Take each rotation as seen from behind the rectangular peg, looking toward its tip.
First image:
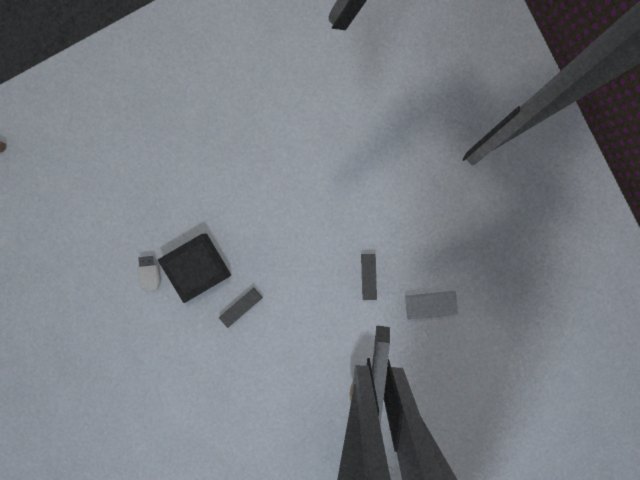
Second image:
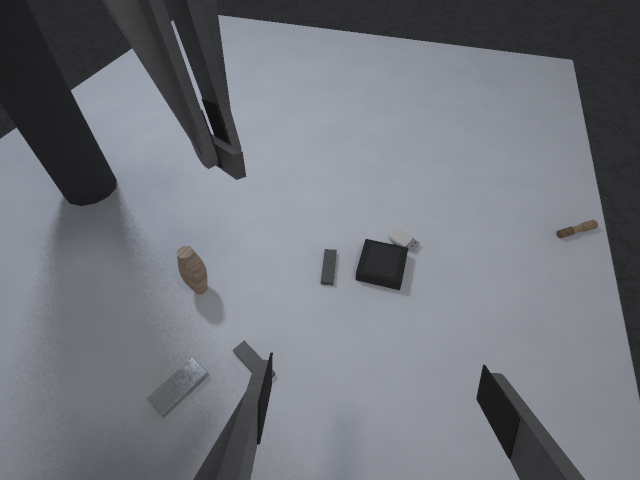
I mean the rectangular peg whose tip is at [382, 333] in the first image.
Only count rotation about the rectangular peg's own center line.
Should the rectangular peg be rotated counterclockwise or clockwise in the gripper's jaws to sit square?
Clockwise
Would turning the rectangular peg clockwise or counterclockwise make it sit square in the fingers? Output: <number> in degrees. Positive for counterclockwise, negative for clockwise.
-9
